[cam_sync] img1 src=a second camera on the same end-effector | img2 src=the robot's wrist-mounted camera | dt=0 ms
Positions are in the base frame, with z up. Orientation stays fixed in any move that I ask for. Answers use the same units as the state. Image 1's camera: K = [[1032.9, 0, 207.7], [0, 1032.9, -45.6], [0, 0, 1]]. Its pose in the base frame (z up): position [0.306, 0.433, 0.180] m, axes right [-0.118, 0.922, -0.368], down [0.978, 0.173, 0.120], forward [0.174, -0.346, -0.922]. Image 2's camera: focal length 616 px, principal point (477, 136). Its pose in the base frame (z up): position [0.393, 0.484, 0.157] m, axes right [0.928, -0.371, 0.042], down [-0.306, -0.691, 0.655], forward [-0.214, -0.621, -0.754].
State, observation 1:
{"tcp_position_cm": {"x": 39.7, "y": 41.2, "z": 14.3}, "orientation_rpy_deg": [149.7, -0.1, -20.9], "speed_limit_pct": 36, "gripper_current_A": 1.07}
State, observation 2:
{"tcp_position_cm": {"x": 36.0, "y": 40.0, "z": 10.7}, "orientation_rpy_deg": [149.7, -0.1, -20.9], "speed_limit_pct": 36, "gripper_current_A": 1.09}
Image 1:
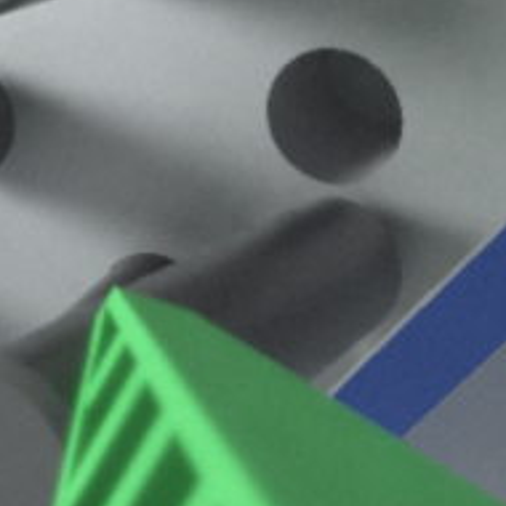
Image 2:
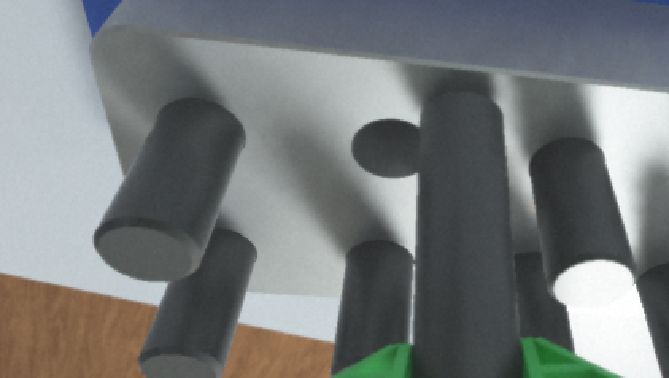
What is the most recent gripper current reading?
1.09 A

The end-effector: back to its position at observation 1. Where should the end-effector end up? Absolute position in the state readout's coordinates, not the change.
{"x": 39.7, "y": 41.2, "z": 14.3}

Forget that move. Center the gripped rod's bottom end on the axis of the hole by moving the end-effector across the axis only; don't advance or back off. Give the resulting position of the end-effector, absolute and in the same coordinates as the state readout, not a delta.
{"x": 34.2, "y": 39.6, "z": 10.7}
